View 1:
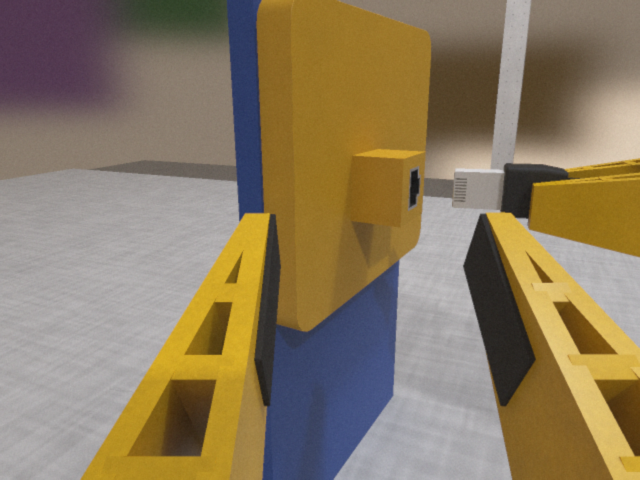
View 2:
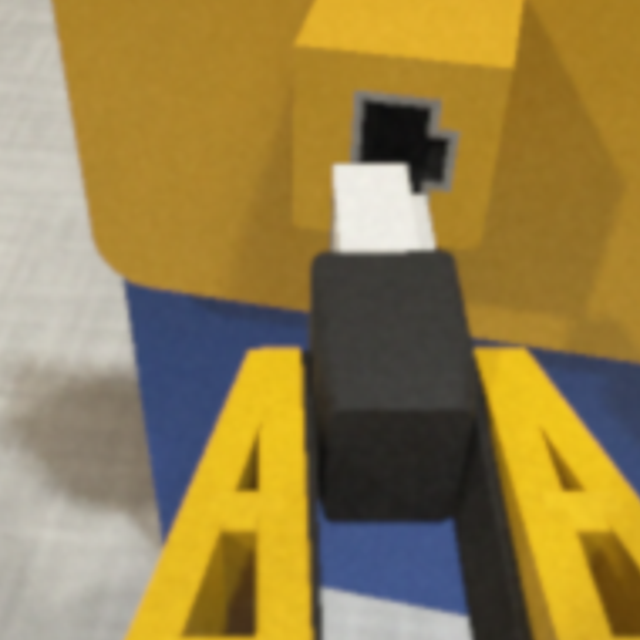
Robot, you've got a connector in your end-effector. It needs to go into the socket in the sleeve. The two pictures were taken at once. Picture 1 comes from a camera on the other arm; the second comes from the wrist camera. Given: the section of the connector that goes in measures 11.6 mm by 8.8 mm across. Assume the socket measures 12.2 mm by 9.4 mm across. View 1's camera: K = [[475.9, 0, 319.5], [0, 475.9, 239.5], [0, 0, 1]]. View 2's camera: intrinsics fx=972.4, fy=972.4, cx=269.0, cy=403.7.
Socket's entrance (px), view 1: (413, 188)
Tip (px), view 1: (453, 187)
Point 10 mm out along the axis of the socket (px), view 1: (442, 191)
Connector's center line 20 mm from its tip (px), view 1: (519, 190)
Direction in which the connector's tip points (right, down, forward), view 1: [-0.96, -0.07, 0.28]
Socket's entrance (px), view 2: (392, 154)
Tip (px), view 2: (365, 215)
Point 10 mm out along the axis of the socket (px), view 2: (377, 208)
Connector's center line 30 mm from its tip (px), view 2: (391, 449)
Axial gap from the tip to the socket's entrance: 0.0136 m
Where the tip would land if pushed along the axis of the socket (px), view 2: (386, 141)
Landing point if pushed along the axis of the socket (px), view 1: (413, 184)

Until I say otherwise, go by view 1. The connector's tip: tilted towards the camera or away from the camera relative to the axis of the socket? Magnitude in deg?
Towards, 13°

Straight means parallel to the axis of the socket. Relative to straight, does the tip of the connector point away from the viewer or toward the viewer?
toward
